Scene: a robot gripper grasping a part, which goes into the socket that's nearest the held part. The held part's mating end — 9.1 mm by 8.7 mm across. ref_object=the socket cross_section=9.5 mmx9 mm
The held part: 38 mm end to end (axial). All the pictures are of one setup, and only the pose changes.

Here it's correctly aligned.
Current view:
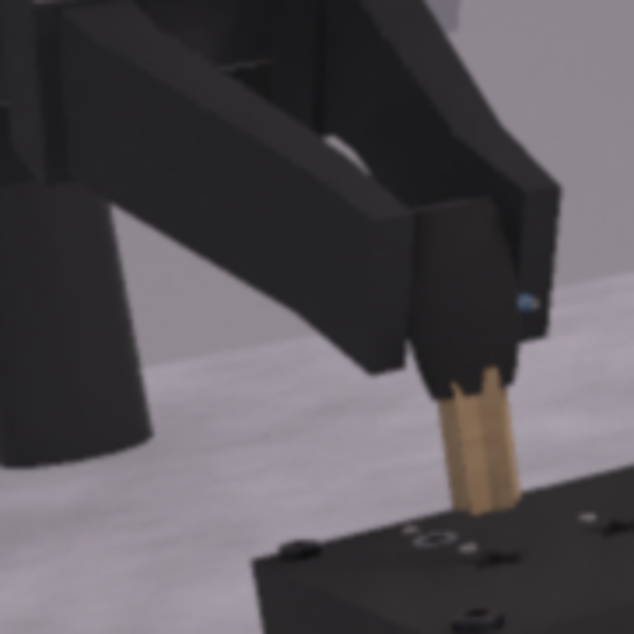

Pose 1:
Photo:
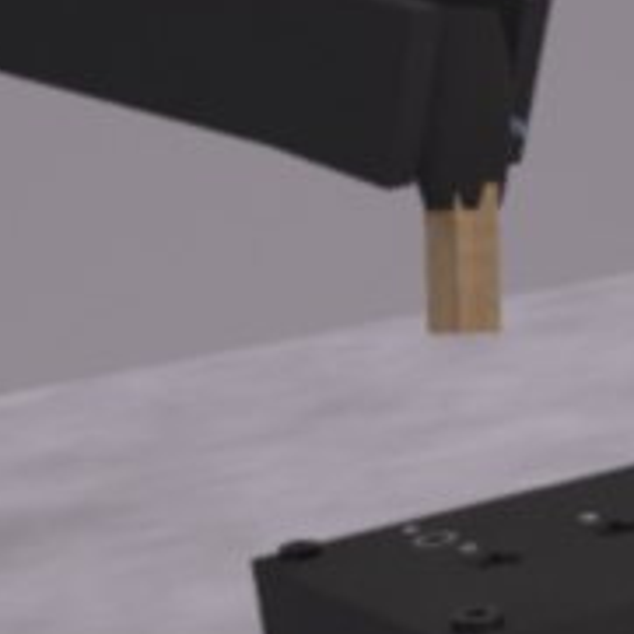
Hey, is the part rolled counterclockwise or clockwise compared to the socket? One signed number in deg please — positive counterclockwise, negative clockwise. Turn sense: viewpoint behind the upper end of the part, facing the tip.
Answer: +16.9

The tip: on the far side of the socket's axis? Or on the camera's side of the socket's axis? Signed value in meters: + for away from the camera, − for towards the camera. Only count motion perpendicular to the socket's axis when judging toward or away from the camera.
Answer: -0.002

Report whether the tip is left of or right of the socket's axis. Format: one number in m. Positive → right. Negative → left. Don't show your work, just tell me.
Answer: 0.000

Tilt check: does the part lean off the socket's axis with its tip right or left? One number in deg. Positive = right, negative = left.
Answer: -6.2
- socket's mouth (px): (495, 559)
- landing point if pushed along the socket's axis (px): (497, 563)
